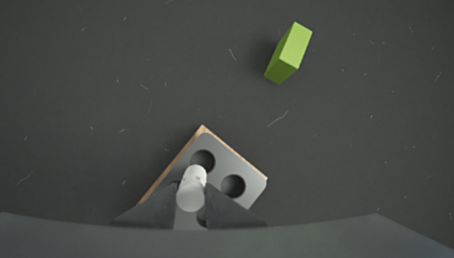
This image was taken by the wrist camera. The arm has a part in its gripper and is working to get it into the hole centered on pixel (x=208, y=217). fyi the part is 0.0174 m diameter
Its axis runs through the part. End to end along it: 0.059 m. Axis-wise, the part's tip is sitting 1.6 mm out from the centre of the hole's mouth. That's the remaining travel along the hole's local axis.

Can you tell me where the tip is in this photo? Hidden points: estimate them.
(195, 175)

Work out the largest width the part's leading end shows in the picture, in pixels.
19

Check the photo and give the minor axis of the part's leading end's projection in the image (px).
18

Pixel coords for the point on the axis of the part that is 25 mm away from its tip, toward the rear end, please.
(193, 183)

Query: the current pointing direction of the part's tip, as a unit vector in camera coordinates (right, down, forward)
[0.06, -0.06, 1.00]

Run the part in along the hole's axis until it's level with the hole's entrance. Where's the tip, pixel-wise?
(195, 174)

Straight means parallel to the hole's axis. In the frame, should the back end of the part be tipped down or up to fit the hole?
up

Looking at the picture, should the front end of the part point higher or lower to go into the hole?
lower

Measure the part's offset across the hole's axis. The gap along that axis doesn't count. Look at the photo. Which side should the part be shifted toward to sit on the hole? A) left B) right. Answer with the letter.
B

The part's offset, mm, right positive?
-10.7 mm

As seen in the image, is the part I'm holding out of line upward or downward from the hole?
upward

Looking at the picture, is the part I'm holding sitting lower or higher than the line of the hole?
higher

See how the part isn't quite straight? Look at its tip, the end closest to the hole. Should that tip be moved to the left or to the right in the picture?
Left

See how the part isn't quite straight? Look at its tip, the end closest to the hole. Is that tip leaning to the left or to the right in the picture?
Right
